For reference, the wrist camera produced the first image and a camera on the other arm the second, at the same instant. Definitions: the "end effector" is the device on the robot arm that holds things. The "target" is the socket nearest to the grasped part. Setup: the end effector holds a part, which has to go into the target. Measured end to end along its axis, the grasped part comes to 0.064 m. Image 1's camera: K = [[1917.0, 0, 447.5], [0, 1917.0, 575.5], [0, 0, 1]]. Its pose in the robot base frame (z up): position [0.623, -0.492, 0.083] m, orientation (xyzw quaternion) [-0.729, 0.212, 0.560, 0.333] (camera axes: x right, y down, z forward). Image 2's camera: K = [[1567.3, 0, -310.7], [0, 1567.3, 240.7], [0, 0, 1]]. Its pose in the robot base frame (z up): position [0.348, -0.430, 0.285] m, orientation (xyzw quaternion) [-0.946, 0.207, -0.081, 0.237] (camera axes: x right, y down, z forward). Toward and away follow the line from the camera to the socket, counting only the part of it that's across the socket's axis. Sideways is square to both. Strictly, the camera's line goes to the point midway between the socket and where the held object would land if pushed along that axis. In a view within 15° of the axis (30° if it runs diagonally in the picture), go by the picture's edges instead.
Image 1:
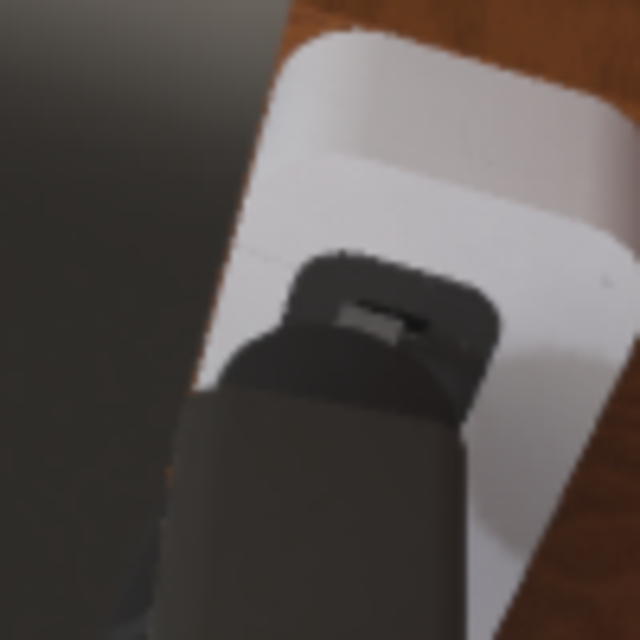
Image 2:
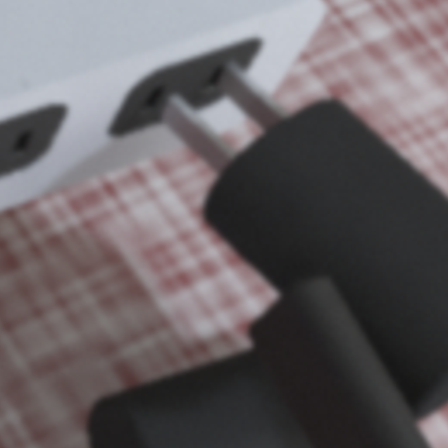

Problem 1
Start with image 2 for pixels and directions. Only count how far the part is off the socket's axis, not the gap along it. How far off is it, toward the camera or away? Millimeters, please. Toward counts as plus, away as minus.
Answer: +1.5 mm
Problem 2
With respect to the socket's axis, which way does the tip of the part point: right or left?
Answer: Left
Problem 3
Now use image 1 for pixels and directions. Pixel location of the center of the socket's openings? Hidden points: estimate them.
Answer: (377, 366)
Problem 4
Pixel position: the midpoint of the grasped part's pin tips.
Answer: (357, 369)
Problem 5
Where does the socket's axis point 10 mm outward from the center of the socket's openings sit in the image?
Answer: (366, 431)
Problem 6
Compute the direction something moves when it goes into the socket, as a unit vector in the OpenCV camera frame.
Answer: [0.08, -0.72, 0.68]
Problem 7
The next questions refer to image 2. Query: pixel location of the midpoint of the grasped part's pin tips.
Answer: (195, 89)
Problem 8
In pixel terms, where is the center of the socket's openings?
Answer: (184, 89)
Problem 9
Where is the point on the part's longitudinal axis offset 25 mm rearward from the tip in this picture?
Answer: (301, 189)
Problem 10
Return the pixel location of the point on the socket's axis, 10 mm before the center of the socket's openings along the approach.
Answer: (214, 134)
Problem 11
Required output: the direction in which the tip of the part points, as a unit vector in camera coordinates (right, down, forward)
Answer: [-0.54, -0.70, 0.47]
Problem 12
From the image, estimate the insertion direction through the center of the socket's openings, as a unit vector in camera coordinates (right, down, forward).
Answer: [-0.38, -0.82, 0.43]
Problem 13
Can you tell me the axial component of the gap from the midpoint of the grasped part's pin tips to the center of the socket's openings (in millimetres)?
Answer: 1.7
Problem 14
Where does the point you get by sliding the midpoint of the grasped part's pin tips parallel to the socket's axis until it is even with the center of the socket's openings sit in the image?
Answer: (189, 81)
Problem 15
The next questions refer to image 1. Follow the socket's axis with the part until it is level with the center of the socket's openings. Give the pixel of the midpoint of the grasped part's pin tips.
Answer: (359, 359)
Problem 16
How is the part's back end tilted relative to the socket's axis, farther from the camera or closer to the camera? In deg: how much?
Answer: 11 degrees closer
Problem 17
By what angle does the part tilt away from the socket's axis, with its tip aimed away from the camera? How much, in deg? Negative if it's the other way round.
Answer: 11
